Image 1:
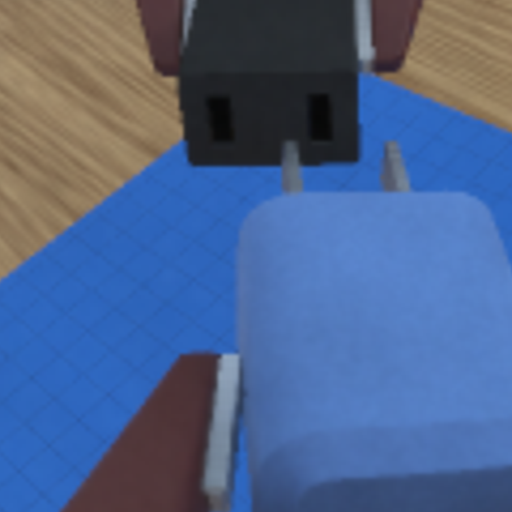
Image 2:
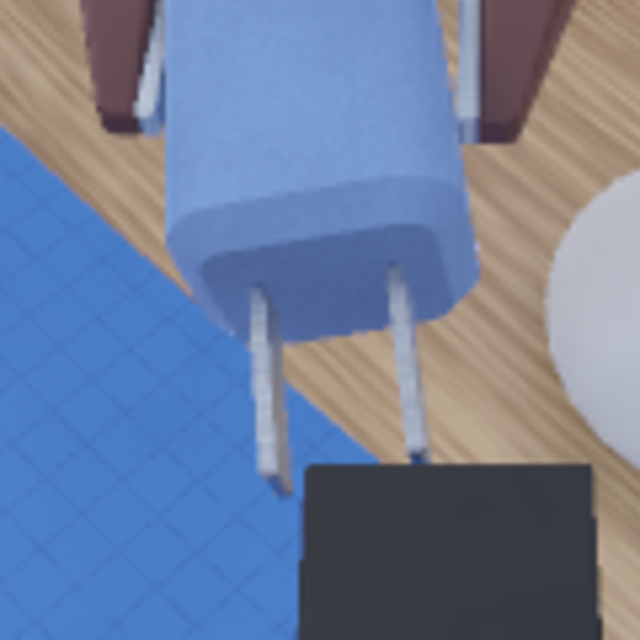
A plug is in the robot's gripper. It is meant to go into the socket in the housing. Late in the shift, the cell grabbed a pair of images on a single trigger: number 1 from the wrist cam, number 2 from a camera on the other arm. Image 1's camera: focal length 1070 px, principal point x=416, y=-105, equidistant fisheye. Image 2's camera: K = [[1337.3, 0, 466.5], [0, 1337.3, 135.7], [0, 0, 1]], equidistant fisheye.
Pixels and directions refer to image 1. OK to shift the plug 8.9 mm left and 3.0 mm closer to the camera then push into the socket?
Not yet. Tilt the plug's tail end 7 degrees left, pivoting on its tip. Roll it 7 degrees counterclockwise, as seen from its tail end. Then make that move, and slide it straight in.
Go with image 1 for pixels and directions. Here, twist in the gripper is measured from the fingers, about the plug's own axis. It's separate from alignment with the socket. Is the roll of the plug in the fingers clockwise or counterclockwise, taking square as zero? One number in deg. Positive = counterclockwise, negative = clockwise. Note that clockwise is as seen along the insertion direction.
-7
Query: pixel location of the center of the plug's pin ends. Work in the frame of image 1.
x=338, y=158
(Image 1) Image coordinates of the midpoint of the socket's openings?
x=269, y=120
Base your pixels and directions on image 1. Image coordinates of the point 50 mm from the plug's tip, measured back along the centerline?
x=407, y=484
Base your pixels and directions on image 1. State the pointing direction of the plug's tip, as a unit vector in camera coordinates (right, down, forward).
[-0.18, -0.40, 0.90]
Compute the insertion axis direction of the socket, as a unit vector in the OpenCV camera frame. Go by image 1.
[-0.06, -0.41, 0.91]
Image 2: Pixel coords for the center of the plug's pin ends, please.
x=348, y=478
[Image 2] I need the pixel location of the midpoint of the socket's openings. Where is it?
x=448, y=497
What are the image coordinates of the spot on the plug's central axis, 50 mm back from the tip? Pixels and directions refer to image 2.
x=309, y=34
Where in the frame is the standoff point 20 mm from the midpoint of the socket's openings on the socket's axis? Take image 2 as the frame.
x=447, y=287
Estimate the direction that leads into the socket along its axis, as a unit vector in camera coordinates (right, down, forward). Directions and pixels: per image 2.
[0.01, 0.81, -0.59]
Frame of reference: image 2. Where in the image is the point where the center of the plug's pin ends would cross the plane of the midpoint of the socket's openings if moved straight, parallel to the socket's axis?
x=347, y=513
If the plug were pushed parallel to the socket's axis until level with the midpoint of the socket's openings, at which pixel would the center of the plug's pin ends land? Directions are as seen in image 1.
x=338, y=143
